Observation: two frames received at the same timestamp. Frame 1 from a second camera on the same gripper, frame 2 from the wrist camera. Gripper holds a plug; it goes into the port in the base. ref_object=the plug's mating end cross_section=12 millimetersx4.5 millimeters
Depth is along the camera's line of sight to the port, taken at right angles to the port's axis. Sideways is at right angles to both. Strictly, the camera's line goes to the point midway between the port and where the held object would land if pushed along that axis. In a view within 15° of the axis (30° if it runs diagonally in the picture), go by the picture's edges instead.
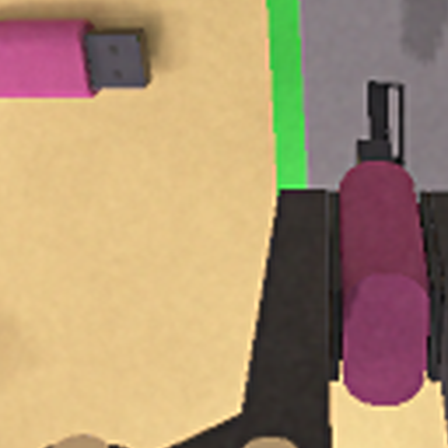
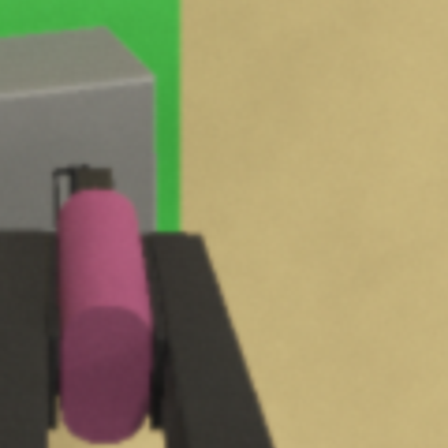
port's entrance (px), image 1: (386, 124)
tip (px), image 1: (372, 180)
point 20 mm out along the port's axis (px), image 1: (354, 187)
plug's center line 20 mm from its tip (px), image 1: (378, 253)
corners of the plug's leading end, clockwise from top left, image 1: (356, 138), (391, 138), (388, 222), (353, 222)
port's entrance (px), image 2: (72, 210)
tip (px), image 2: (92, 211)
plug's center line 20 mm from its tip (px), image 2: (98, 285)
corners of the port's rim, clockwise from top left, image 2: (52, 168), (89, 164), (92, 250), (56, 255)
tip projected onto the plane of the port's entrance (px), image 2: (72, 182)
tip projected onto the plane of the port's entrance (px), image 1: (386, 151)
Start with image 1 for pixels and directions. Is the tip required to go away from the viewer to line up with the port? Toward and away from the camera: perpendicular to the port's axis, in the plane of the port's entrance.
no
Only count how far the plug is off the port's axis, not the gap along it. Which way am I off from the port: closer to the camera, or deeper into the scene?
Deeper into the scene.
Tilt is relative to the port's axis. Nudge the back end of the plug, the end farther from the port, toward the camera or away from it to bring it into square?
Away from it
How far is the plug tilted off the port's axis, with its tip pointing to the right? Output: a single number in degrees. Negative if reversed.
-12.3
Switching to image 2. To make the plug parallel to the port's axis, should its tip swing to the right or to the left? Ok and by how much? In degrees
13.7° left
